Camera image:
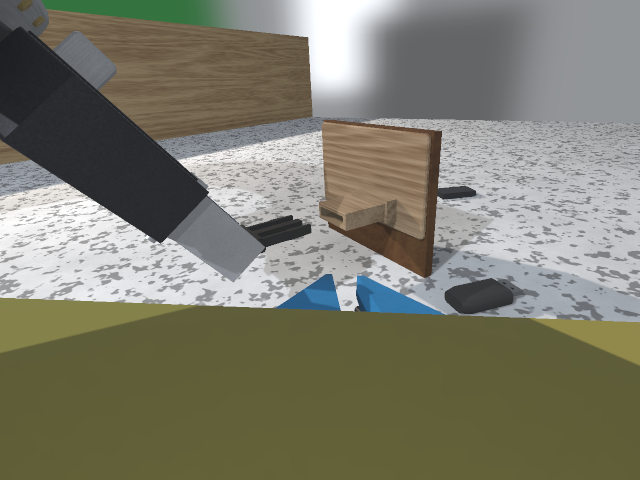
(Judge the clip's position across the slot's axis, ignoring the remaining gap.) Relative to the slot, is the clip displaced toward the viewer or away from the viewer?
Toward the viewer
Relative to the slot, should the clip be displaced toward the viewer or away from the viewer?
Away from the viewer
